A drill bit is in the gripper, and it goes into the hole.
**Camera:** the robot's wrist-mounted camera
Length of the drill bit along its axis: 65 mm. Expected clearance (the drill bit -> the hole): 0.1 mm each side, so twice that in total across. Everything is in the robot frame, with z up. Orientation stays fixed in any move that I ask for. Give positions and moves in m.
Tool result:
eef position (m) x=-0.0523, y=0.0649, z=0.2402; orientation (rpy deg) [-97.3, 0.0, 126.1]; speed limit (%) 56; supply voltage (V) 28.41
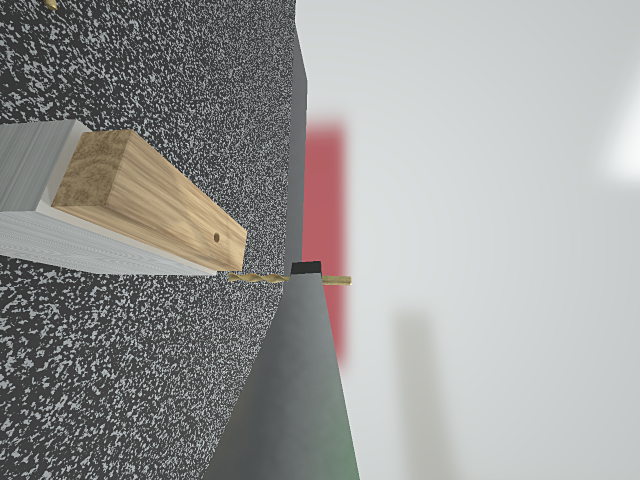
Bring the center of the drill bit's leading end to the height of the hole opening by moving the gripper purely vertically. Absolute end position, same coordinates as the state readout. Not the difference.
x=-0.0523, y=0.0649, z=0.2400

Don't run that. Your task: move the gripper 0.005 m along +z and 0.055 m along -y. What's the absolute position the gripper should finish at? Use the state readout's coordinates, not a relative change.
x=-0.0523, y=0.0099, z=0.2452

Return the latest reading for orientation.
[-97.3, 0.0, 126.1]
